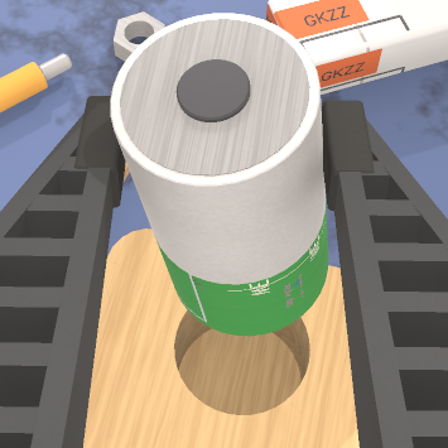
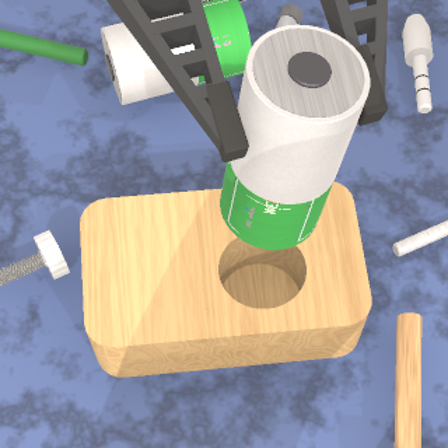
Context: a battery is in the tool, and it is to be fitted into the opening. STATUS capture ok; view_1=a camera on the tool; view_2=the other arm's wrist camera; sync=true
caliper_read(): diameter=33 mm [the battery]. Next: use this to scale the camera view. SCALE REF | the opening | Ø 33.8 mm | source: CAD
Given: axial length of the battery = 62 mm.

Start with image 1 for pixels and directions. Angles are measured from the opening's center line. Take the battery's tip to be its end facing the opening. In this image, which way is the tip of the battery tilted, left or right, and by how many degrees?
Right, 7 degrees
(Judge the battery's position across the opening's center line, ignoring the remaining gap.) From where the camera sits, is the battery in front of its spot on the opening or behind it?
behind
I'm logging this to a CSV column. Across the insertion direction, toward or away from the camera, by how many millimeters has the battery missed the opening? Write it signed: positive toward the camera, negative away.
-2
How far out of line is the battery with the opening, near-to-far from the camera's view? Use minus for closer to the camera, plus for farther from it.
+2 mm
